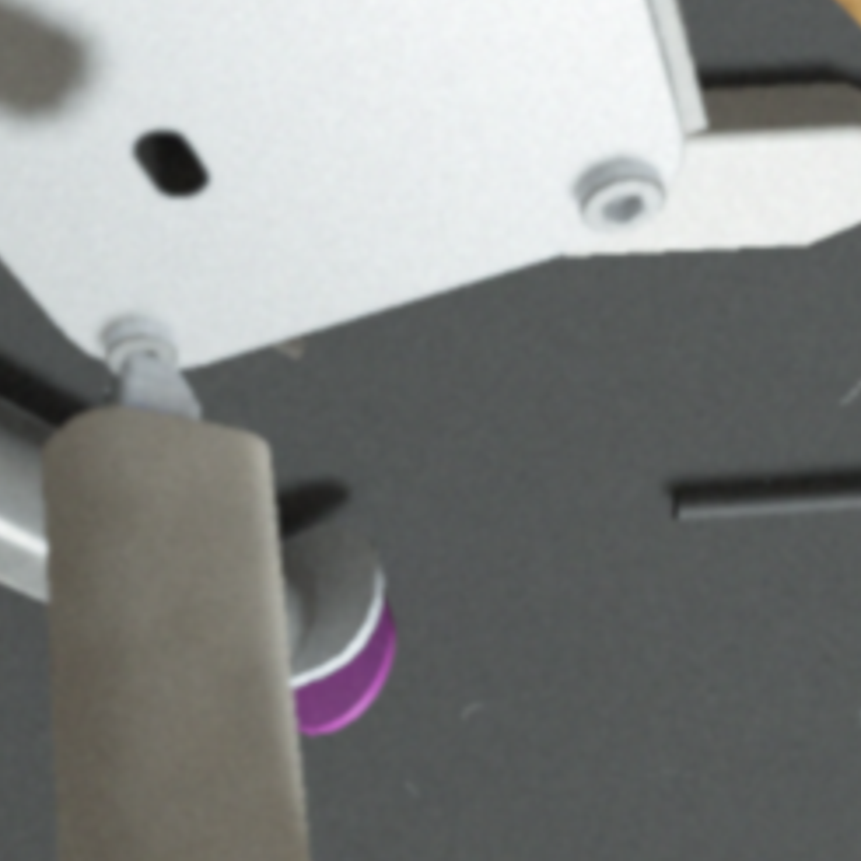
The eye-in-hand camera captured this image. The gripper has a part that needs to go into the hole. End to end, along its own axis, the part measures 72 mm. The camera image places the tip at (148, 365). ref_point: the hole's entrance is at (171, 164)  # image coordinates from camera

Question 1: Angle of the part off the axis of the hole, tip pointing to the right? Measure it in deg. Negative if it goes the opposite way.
-3.0

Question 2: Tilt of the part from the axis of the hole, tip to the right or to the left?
Left

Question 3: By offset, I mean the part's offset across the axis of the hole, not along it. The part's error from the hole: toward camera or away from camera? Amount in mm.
Toward camera, 3.0 mm.

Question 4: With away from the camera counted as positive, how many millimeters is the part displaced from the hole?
-3.0 mm

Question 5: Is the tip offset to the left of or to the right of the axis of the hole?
Left
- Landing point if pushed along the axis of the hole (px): (146, 135)
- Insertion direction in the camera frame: [0.00, -0.89, 0.46]
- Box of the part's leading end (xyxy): [122, 354, 175, 375]
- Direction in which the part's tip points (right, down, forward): [-0.05, -0.93, 0.36]
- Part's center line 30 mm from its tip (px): (179, 789)

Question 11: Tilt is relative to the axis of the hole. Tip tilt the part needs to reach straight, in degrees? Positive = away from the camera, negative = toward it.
+6.6°

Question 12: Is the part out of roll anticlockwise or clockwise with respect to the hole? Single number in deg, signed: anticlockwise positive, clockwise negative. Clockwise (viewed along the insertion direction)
31.9

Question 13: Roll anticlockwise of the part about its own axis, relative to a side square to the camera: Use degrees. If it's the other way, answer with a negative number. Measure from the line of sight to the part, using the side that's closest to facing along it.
-34.2
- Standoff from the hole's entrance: 21.0 mm
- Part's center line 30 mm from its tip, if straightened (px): (153, 771)
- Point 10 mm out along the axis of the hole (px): (173, 268)
